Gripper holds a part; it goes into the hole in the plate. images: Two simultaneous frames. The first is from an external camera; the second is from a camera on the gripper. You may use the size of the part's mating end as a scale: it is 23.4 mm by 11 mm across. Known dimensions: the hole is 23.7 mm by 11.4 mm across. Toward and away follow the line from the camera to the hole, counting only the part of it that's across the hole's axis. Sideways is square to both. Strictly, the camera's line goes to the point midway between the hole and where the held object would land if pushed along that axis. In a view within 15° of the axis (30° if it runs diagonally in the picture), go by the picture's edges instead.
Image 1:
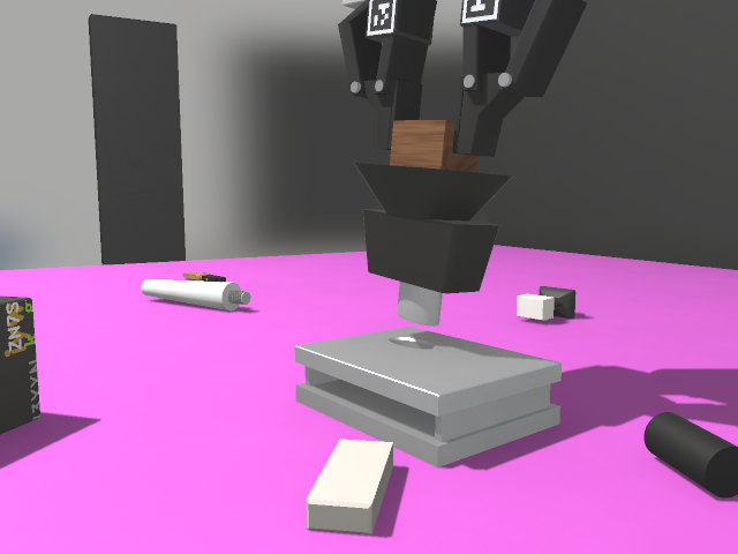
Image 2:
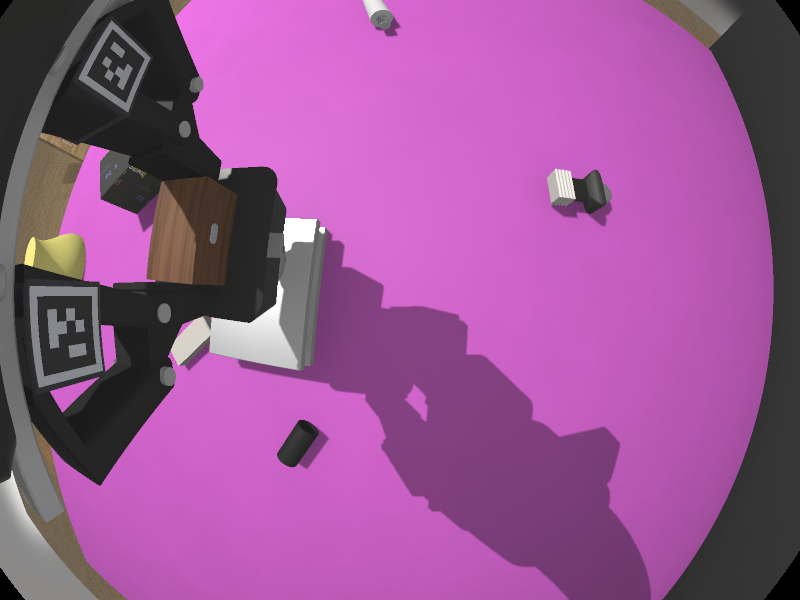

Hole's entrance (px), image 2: (274, 262)
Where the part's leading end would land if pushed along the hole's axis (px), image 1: (417, 341)
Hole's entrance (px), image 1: (412, 342)
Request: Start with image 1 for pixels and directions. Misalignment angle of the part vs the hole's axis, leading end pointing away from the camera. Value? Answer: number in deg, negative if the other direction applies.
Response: 1
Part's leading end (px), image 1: (417, 319)
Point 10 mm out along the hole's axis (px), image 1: (412, 318)
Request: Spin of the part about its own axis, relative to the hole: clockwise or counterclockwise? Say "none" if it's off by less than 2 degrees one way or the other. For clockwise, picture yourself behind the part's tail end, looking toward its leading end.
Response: none
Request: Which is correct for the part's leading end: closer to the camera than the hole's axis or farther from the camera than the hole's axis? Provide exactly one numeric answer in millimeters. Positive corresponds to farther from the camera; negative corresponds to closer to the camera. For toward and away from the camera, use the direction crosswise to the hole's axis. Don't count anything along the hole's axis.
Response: 3
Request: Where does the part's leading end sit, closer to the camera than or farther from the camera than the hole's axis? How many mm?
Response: 3 mm farther
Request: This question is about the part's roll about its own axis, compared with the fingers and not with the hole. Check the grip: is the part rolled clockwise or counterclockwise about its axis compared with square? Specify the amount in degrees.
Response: 5 degrees clockwise
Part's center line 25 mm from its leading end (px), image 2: (253, 251)
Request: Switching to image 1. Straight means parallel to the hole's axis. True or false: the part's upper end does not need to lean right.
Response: true
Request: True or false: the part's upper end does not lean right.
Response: false
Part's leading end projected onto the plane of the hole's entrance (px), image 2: (281, 261)
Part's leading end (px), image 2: (274, 257)
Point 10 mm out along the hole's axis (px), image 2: (267, 258)
